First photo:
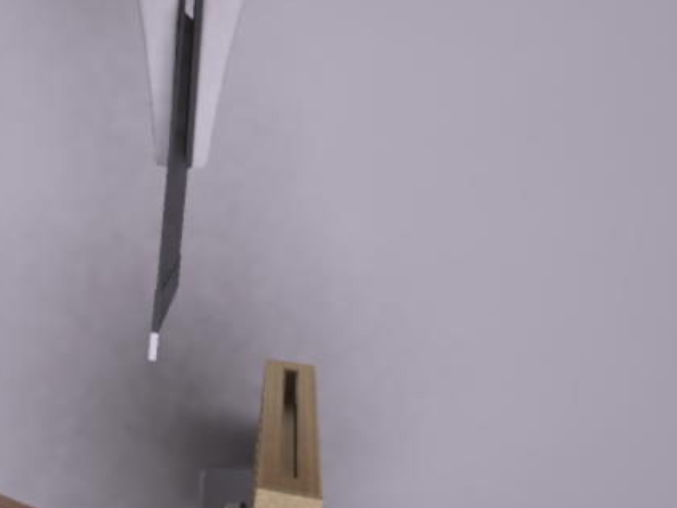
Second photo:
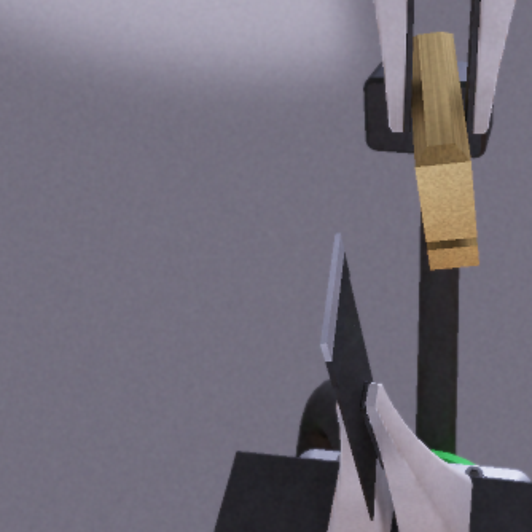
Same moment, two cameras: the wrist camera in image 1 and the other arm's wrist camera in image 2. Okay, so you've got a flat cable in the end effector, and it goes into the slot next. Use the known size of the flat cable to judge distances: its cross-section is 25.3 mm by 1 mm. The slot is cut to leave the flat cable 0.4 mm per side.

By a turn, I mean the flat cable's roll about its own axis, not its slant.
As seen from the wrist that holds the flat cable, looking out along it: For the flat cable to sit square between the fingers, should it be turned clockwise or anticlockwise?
Anticlockwise
